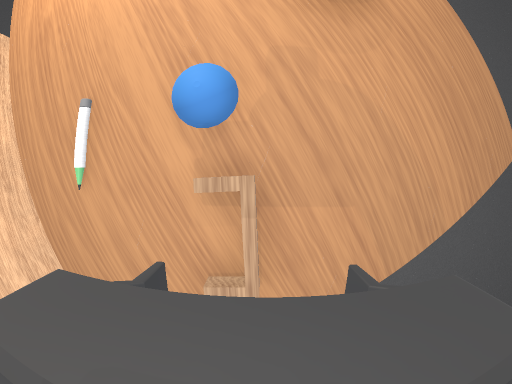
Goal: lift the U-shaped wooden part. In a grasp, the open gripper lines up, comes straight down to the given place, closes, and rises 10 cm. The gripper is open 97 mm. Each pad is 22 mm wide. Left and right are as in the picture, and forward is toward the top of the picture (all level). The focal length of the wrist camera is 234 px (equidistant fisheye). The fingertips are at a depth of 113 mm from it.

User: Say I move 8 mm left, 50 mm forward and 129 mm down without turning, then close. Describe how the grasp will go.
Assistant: A finger hits the U-shaped wooden part on the way in.
